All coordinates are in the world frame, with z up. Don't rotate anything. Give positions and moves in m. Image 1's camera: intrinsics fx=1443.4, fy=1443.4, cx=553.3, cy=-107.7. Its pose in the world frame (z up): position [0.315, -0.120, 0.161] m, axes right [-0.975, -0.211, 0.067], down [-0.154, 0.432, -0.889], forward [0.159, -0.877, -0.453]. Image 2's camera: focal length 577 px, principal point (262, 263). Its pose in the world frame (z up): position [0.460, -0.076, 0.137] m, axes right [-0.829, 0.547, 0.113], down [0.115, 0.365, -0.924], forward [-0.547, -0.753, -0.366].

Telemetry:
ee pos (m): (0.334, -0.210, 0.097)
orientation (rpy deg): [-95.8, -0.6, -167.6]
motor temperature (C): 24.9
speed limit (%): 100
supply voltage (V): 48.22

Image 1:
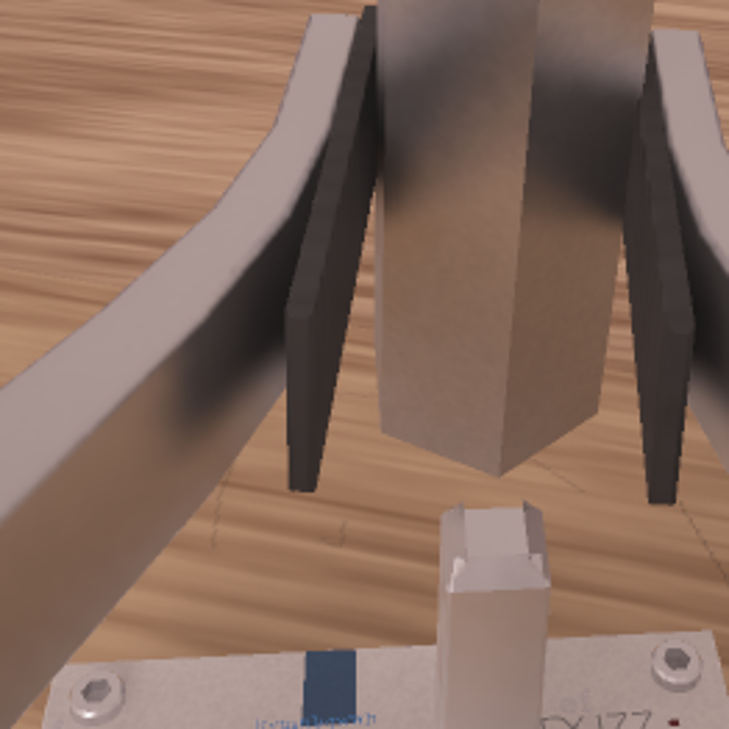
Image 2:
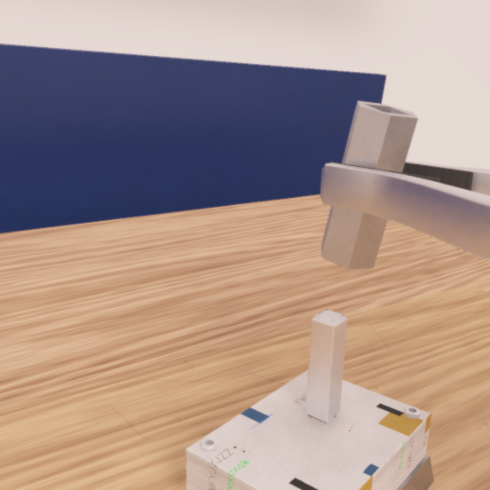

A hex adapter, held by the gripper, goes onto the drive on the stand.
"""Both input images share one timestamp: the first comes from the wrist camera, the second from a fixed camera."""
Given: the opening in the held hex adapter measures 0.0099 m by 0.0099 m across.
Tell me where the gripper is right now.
(0.334, -0.210, 0.097)
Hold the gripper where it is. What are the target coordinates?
(0.334, -0.210, 0.097)
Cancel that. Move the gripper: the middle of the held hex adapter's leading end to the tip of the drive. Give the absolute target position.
(0.333, -0.214, 0.074)
